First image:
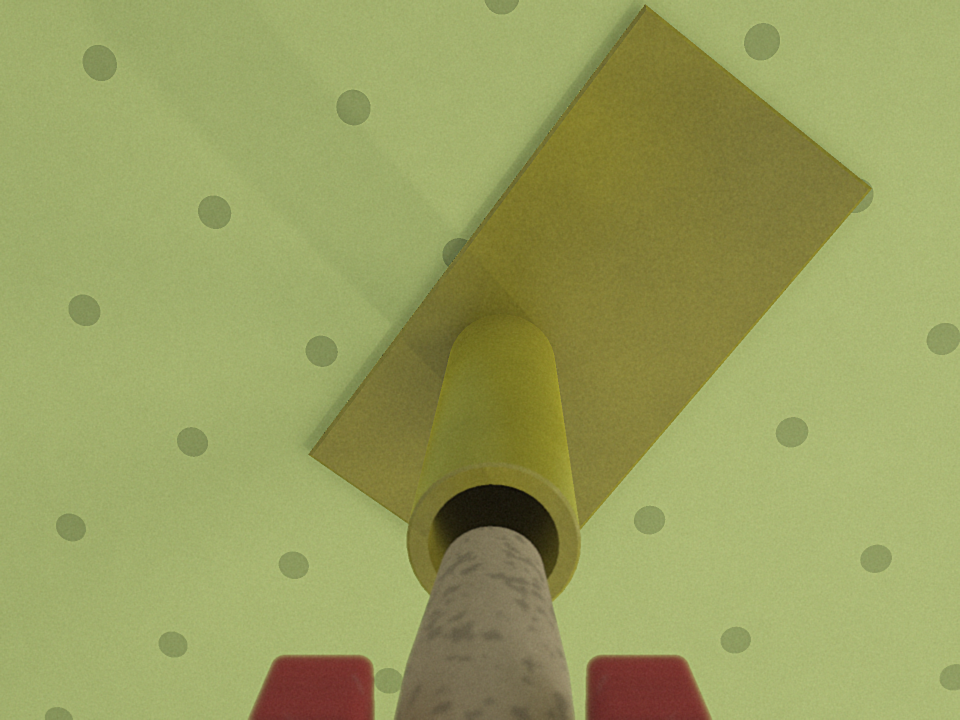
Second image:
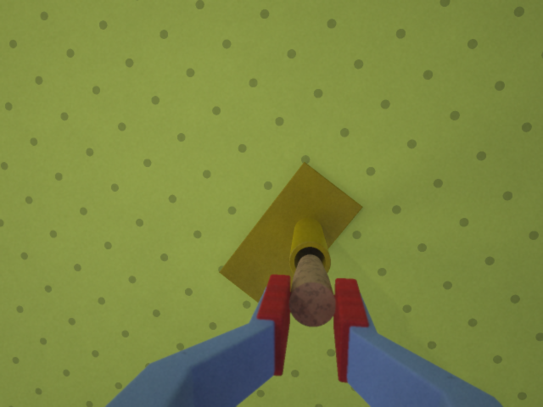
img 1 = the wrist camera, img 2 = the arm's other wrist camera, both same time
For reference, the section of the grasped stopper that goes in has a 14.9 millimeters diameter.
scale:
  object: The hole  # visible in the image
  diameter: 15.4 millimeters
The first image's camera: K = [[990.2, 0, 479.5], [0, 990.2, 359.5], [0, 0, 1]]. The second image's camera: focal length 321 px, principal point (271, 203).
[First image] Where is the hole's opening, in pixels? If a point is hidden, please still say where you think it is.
(493, 545)
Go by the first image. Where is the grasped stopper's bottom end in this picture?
(492, 574)
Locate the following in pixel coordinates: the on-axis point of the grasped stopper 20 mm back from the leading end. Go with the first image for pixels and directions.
(487, 679)
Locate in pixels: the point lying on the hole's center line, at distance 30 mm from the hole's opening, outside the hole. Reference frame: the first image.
(486, 698)
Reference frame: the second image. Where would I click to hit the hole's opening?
(309, 262)
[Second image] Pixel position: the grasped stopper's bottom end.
(310, 266)
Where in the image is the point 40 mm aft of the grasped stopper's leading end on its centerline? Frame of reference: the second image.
(312, 302)
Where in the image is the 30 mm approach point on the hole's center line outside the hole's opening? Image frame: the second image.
(311, 284)
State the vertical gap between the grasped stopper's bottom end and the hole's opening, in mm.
7 mm
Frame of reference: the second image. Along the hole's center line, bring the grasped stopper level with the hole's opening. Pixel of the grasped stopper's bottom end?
(309, 262)
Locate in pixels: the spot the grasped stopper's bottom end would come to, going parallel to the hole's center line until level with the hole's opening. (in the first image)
(493, 545)
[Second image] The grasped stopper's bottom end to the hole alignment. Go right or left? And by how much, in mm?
0 mm
